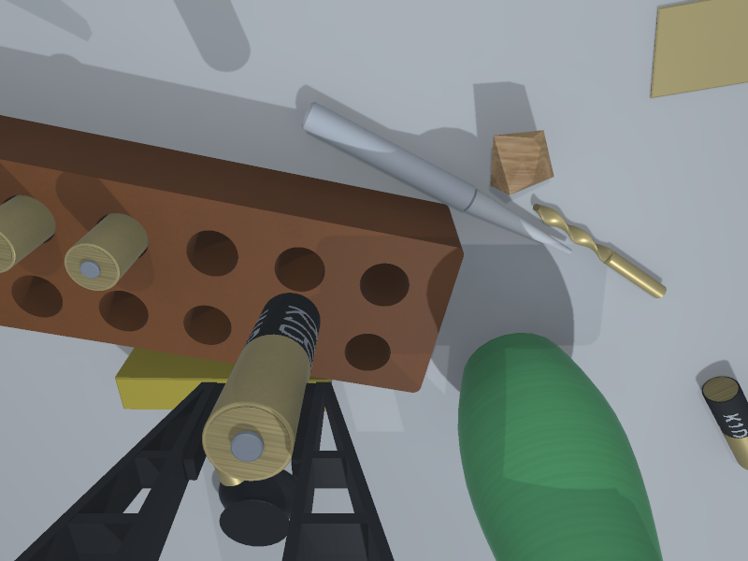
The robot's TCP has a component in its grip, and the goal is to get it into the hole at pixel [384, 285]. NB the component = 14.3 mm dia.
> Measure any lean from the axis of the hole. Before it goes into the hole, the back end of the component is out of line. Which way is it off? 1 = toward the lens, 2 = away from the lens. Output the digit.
1

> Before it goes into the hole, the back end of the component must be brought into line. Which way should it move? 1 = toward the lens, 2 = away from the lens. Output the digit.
2

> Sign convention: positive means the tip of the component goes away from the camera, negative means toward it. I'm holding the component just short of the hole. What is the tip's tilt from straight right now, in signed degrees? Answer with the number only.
11

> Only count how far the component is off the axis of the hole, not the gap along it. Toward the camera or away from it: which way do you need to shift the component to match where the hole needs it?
Away

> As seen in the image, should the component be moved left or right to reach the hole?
Right
